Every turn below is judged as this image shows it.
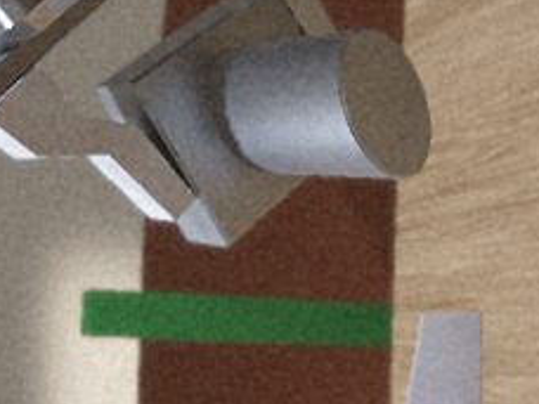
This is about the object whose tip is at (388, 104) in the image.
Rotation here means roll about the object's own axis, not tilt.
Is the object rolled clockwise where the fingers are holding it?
Yes

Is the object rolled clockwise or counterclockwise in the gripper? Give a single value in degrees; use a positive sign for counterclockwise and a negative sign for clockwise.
-8

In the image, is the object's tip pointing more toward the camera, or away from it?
Toward
